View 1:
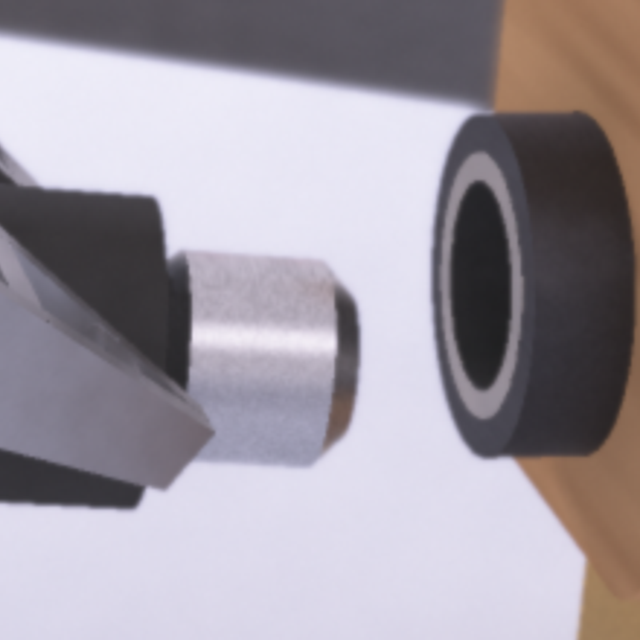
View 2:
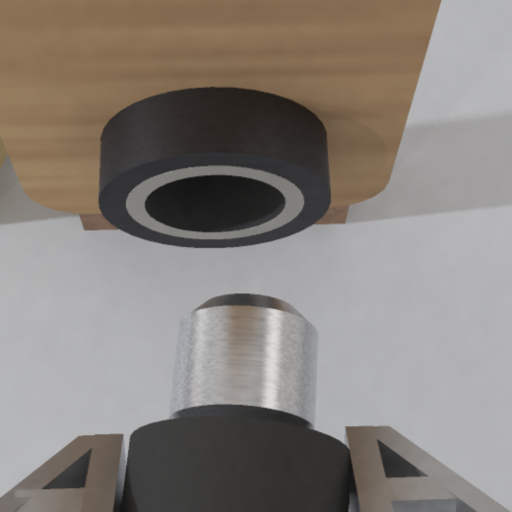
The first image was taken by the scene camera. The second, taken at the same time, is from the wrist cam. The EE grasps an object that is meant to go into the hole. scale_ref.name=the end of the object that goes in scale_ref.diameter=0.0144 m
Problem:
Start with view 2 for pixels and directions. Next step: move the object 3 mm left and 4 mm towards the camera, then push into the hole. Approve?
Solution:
Not yet. Tilt the object's rear end 6° right and 3° away from the camera, pivoting on its tip. Then make that move, and slide it straight in.
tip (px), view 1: x=345, y=365
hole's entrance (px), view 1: x=480, y=285
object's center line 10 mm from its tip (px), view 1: x=200, y=356
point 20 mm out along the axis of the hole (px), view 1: x=199, y=290
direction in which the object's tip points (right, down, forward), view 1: [0.96, 0.06, 0.26]
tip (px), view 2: x=249, y=312
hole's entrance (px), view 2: x=215, y=205
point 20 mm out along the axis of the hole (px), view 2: x=218, y=396
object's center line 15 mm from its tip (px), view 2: x=239, y=459
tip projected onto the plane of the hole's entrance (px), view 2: x=247, y=220
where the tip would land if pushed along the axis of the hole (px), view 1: x=488, y=362
